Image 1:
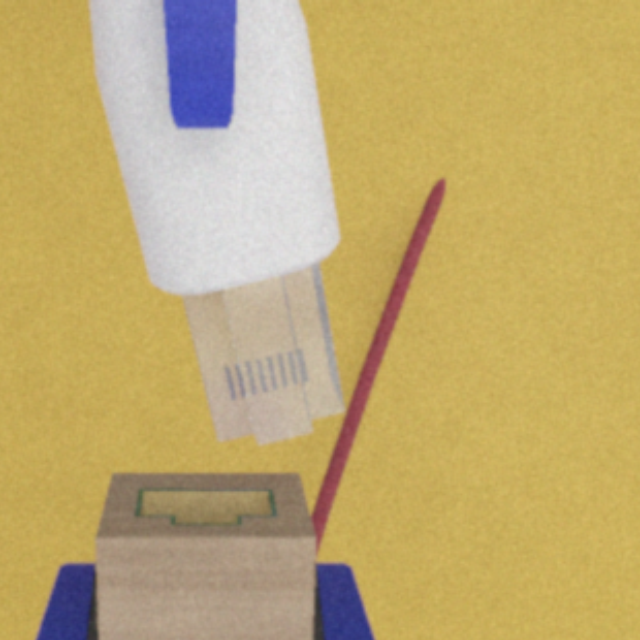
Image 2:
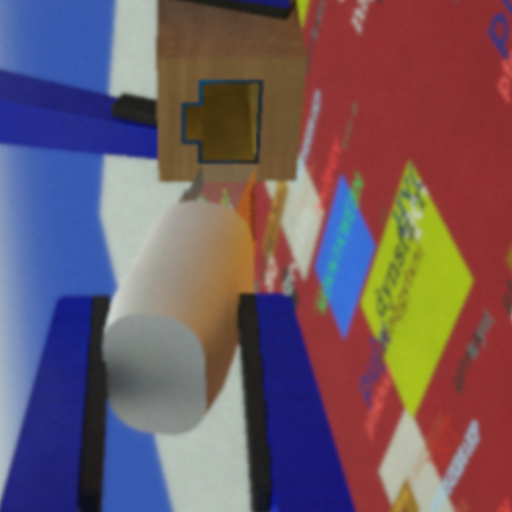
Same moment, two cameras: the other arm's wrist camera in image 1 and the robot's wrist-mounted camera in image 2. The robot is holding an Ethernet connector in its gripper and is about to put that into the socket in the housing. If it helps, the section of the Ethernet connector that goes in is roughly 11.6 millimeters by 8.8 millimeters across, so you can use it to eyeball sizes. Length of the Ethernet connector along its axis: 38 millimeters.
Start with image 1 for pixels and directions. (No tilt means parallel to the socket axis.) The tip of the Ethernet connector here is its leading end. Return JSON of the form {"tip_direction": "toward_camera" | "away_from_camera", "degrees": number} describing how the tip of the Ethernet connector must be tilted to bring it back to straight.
{"tip_direction": "toward_camera", "degrees": 15}

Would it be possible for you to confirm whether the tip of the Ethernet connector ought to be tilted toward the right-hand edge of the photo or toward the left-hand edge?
It ought to be tilted toward the left-hand edge.

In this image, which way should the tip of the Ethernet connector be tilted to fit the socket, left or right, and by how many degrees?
Left, 12 degrees

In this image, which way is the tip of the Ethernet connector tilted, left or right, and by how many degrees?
Right, 12 degrees

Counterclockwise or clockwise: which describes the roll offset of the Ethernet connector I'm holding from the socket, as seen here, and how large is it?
Counterclockwise, 4°.

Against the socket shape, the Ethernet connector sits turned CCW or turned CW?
CCW

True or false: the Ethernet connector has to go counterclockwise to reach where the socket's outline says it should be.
False.

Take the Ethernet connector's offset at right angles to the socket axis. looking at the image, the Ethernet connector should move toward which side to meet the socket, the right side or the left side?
the left side

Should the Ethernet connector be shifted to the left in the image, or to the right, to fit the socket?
It should be shifted to the left.
